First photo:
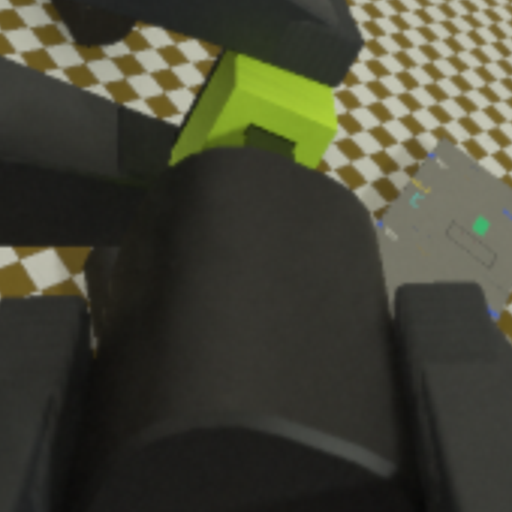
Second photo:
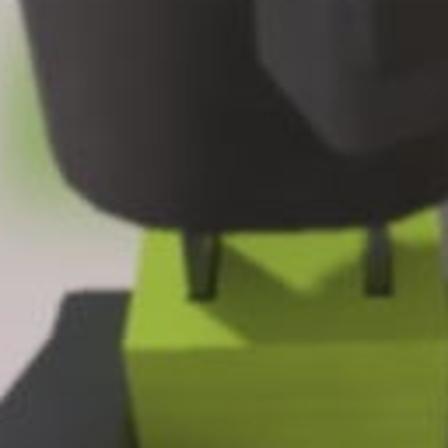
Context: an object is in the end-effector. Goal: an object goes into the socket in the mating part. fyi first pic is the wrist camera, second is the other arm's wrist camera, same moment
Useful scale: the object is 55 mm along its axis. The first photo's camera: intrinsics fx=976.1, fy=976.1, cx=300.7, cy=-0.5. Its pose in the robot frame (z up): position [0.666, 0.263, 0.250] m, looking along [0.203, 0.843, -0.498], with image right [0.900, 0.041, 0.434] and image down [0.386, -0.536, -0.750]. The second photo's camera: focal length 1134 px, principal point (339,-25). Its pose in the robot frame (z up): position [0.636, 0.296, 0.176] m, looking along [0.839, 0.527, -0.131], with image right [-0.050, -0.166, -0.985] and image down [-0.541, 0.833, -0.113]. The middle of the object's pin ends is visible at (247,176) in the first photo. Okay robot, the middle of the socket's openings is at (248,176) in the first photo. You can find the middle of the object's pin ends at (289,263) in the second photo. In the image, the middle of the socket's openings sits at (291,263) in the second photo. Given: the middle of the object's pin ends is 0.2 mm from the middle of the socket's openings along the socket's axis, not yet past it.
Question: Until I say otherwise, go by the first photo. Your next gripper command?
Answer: It's lined up and straight, so push it straight in.
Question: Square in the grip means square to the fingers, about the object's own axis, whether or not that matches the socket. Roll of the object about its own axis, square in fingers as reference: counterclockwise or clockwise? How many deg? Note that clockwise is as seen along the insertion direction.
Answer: Clockwise, 28 degrees
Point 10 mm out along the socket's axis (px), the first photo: (247,222)
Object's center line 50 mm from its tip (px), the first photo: (240,507)
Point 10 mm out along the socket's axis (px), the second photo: (285,161)
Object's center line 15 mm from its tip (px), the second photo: (279,104)
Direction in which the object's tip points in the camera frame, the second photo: [0.02, 0.84, 0.54]
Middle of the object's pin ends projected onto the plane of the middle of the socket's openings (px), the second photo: (289,265)
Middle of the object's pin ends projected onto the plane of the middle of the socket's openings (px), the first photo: (247,175)
